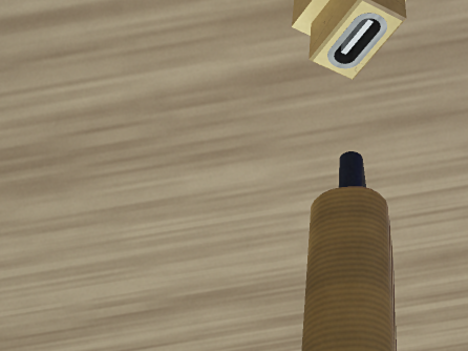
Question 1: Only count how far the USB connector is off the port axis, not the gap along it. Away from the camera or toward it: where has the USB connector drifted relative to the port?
Away from it

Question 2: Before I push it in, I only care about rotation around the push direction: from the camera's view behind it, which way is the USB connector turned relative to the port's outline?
Counterclockwise

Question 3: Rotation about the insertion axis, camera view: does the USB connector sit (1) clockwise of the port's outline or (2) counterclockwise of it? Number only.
2

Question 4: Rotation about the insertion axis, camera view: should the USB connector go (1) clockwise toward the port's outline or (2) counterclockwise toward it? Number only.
1
